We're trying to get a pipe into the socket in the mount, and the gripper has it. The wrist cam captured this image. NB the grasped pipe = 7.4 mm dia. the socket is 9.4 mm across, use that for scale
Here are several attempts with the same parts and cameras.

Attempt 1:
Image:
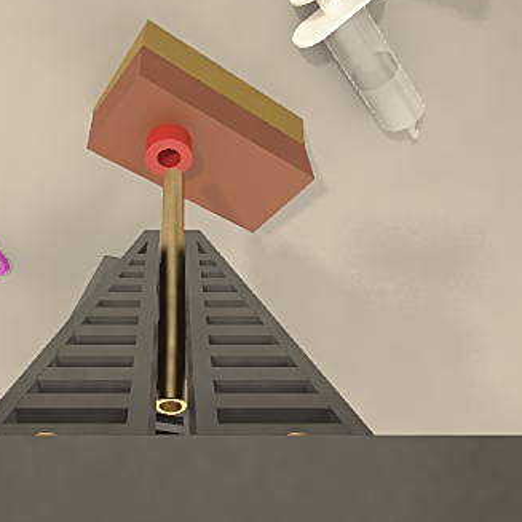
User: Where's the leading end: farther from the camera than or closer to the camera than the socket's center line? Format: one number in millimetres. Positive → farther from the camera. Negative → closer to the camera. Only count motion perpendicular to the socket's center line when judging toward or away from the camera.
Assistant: -6.5
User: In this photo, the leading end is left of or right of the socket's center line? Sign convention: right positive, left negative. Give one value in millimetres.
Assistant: 1.8
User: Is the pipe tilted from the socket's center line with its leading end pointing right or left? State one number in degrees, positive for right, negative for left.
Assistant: 1

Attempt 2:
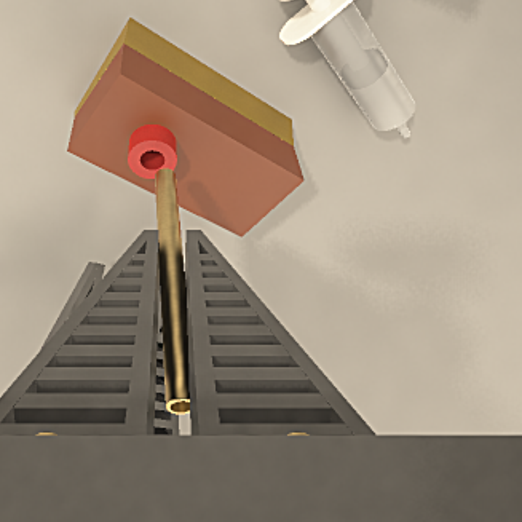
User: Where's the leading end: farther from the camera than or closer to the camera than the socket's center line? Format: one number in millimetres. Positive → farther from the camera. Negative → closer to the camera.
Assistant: -2.3
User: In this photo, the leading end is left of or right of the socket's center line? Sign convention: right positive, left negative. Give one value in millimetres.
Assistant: 4.7
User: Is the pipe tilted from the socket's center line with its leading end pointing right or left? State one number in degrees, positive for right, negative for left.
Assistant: -2

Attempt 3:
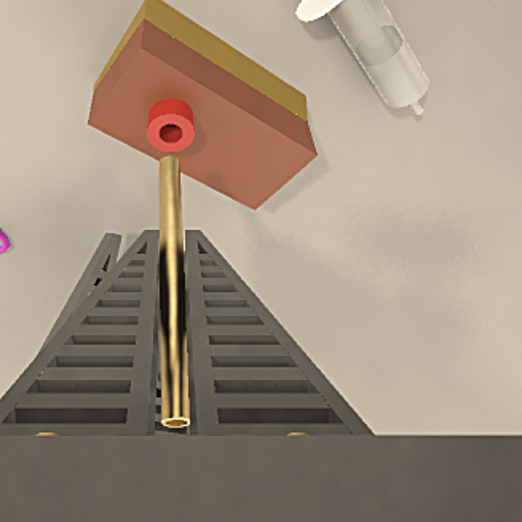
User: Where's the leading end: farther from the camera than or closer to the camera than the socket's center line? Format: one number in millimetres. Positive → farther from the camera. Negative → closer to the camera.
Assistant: -5.6
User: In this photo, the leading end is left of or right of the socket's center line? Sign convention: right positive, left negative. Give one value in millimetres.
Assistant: -0.5
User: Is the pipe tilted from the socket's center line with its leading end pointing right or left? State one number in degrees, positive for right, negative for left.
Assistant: -2
